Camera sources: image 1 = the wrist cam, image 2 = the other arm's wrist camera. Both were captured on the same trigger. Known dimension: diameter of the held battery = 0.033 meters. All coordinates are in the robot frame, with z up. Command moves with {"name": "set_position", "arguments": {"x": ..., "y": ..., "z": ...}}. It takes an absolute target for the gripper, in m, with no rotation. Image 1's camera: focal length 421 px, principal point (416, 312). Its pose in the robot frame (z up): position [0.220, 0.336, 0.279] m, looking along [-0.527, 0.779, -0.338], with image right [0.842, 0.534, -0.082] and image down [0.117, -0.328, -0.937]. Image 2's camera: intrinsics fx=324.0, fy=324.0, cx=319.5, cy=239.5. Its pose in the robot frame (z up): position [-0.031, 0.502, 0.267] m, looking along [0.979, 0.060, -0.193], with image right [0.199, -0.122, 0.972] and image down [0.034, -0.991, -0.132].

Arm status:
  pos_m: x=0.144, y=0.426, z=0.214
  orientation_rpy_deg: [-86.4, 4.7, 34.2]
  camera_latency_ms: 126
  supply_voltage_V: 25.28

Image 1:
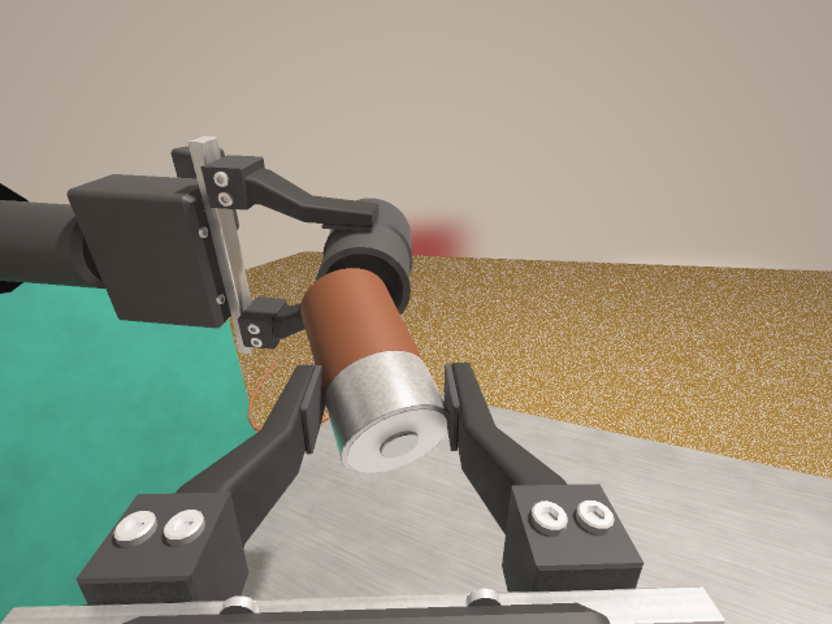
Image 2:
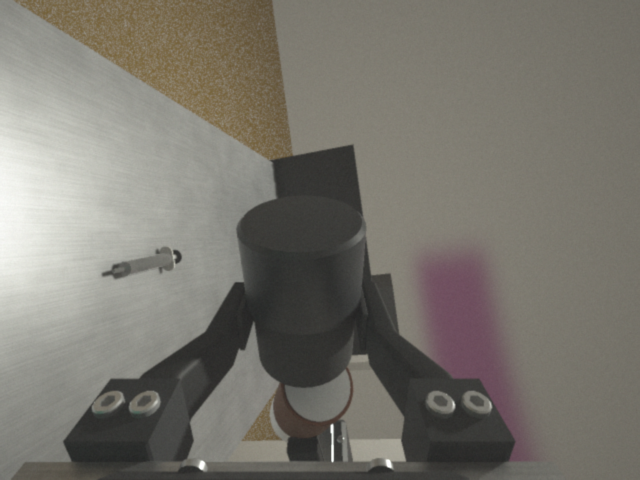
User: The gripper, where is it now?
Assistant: x=0.144, y=0.426, z=0.214

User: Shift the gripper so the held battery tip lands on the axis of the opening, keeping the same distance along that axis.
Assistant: {"name": "set_position", "arguments": {"x": 0.147, "y": 0.429, "z": 0.208}}

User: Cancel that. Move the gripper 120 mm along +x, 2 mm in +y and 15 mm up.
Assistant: {"name": "set_position", "arguments": {"x": 0.264, "y": 0.428, "z": 0.229}}
